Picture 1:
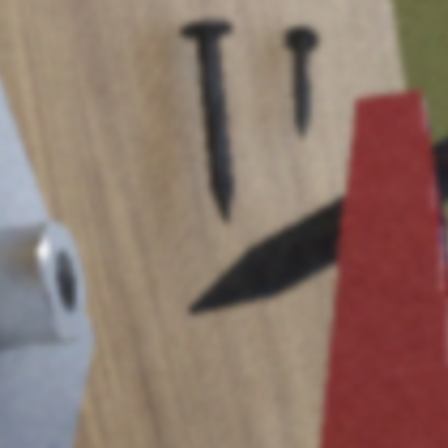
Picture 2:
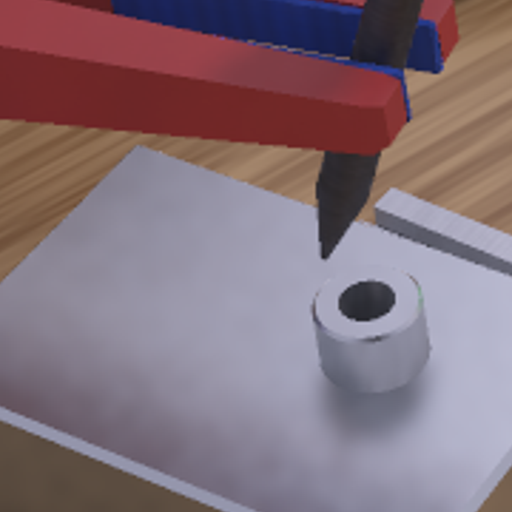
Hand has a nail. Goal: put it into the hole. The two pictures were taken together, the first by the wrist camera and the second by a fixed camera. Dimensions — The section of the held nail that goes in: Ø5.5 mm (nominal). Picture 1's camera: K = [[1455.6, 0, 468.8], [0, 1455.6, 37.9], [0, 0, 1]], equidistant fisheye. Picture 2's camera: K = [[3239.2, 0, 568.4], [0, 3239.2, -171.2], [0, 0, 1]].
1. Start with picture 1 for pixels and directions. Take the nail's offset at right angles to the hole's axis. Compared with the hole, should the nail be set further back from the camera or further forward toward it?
Further forward
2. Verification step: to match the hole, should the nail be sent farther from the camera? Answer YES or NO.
NO
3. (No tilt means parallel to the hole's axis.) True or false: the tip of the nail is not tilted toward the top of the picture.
True
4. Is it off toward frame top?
No
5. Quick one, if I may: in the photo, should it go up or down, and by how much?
Up, 4.5 mm
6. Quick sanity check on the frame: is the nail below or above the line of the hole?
Below
